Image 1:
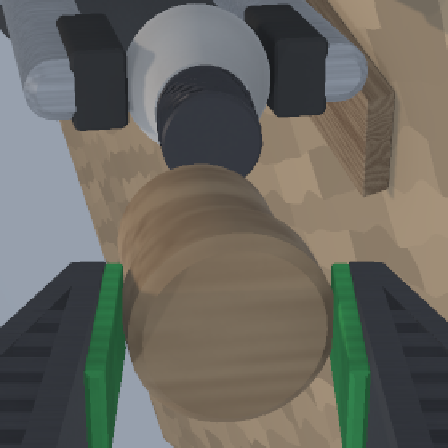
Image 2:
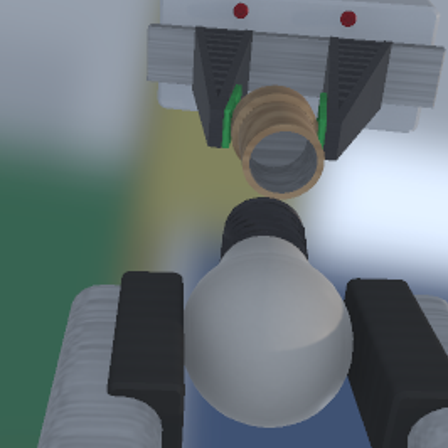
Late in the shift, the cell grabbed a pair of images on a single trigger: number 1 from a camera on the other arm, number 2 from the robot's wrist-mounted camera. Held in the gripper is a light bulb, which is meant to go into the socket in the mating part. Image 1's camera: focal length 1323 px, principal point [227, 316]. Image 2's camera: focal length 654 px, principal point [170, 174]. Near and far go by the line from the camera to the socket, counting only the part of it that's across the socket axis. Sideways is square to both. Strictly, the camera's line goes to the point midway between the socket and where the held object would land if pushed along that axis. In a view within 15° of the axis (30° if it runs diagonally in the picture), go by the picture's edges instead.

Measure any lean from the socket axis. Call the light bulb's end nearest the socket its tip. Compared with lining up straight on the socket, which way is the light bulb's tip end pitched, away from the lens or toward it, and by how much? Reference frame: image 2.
Away from the lens, 2°

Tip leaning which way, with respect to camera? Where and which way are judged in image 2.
Away from the camera.

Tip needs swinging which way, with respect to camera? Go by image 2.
Toward the camera.

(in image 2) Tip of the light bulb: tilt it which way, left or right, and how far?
5° to the left

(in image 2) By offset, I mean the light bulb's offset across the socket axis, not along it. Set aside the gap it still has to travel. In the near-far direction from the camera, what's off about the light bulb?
It's too near the camera.

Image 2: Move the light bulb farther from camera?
Yes

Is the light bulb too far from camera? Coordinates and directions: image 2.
No

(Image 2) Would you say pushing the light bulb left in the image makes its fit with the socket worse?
Yes
